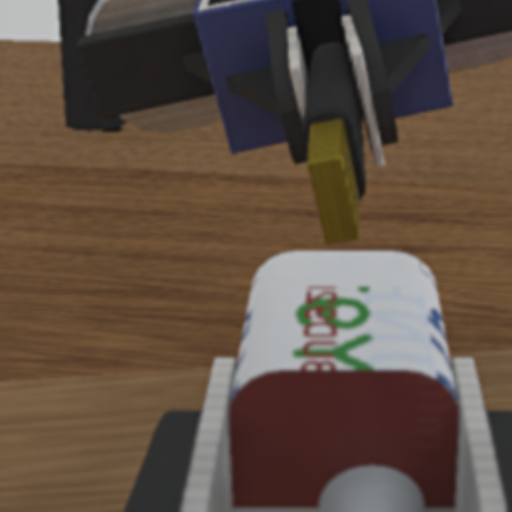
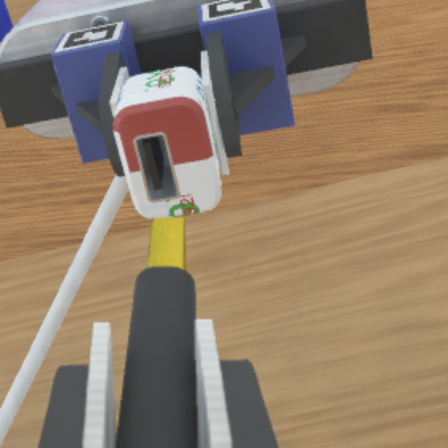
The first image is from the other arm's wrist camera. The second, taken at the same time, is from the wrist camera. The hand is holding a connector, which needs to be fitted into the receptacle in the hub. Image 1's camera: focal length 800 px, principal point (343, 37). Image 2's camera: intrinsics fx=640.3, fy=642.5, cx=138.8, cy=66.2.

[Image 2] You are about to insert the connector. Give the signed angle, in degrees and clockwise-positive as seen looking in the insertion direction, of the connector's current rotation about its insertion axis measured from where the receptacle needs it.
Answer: +11.2°
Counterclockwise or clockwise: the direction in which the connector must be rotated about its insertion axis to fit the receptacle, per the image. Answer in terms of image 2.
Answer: counterclockwise
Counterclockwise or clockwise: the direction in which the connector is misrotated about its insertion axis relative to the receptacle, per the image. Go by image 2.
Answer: clockwise
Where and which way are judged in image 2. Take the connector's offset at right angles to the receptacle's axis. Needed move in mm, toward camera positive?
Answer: -2.1 mm
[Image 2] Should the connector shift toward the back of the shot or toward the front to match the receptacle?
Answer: Toward the back
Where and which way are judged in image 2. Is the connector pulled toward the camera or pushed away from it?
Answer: pulled
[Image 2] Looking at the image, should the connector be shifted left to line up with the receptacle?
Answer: Yes
